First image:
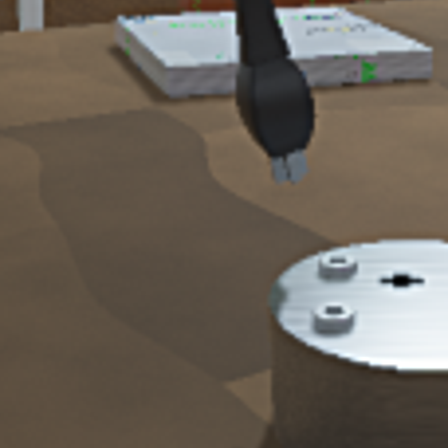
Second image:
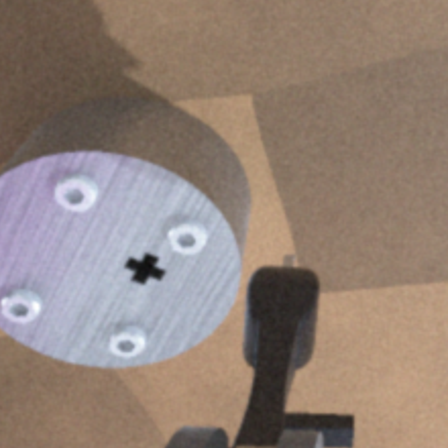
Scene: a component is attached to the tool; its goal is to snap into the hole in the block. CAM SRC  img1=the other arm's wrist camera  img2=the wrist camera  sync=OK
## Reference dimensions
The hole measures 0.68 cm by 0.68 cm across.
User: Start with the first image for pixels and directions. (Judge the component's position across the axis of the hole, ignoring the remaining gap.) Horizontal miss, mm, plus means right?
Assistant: -20.0 mm
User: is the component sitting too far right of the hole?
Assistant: no
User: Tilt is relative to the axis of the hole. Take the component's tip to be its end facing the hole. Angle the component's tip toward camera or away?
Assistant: toward
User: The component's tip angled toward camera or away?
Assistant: away
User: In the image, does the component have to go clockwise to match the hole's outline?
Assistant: Yes.
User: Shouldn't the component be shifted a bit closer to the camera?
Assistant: Yes
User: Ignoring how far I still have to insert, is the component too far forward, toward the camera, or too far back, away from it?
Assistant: It's too far back.
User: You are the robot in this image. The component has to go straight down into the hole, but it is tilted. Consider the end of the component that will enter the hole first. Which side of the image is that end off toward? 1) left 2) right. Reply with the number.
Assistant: 2
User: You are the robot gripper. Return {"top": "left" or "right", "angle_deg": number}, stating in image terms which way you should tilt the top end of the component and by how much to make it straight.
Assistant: {"top": "right", "angle_deg": 11}
